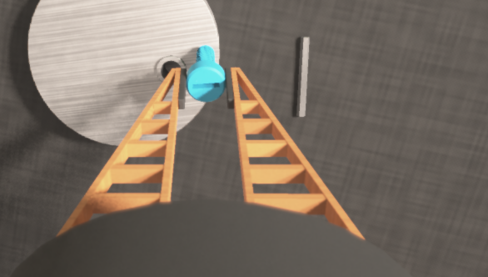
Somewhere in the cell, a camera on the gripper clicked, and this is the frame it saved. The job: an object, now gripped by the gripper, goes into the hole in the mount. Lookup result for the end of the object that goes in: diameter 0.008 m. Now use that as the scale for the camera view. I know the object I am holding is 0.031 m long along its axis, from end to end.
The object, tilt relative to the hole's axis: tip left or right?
Left
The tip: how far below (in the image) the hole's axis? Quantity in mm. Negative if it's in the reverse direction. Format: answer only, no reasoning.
-8.5
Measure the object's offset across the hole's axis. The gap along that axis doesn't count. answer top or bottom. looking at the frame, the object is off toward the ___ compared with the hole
top
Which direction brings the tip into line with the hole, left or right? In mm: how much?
Left, 15.2 mm
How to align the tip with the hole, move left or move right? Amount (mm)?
Left, 15.2 mm
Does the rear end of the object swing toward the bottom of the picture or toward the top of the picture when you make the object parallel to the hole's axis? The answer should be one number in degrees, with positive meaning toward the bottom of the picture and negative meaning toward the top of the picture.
-15
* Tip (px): [205, 53]
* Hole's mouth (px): [171, 71]
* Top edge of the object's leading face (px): [205, 44]
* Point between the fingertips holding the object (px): [205, 72]
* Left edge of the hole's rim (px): [160, 70]
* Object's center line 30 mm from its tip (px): [205, 84]
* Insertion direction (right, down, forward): [0.09, -0.21, 0.97]
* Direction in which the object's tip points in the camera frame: [0.05, -0.45, 0.89]
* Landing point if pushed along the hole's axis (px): [205, 52]
